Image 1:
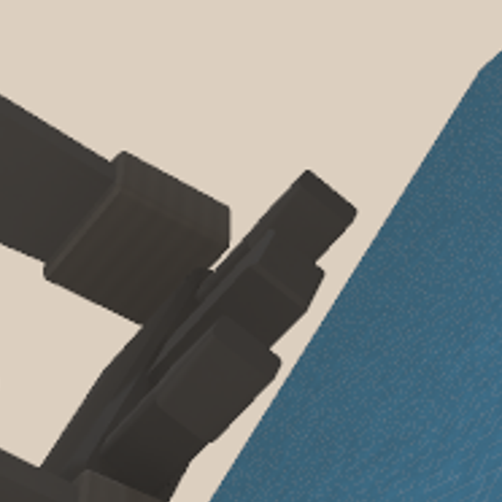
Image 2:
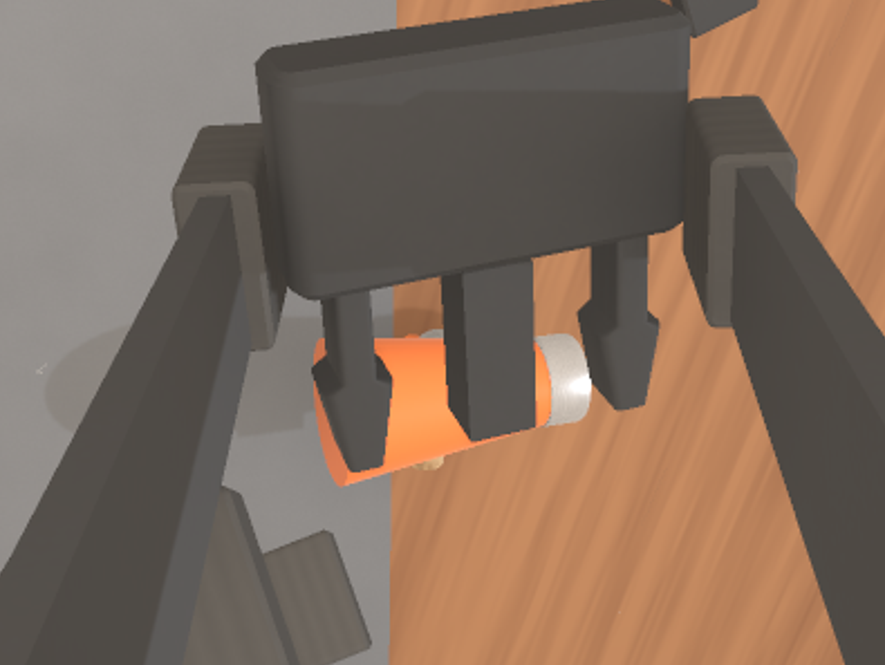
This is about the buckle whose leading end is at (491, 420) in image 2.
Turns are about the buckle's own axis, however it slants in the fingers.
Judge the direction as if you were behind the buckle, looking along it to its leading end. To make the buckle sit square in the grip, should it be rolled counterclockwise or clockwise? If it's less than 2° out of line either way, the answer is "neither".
Clockwise
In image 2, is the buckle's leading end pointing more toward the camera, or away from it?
Away
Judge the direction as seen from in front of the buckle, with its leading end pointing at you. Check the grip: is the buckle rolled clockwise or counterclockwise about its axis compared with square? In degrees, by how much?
Clockwise, 19°
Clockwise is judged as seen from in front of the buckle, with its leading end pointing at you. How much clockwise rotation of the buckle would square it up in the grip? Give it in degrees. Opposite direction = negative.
-19
